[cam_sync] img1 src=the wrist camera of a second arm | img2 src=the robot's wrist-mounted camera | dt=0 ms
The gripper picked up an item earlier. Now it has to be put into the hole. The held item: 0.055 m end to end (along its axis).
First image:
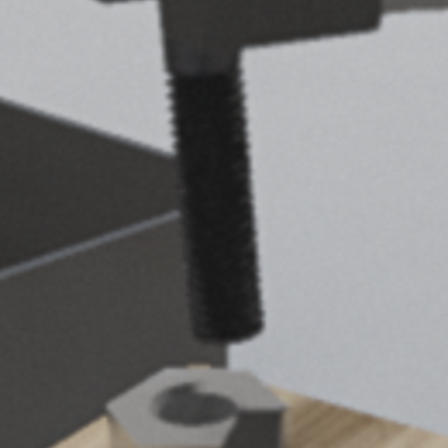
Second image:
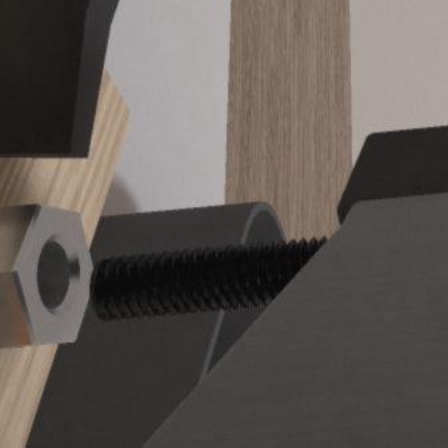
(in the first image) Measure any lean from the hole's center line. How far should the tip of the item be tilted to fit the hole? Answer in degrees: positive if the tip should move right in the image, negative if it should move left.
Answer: -2.0°
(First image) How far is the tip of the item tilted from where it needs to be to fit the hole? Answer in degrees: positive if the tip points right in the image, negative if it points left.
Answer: +2.0°
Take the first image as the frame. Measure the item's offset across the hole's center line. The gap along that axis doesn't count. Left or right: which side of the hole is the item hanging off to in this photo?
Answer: right
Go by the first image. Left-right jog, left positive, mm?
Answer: 3.5 mm
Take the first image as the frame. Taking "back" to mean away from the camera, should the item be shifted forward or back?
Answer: forward
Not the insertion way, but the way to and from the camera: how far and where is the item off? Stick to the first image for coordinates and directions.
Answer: 2.0 mm too far from the camera
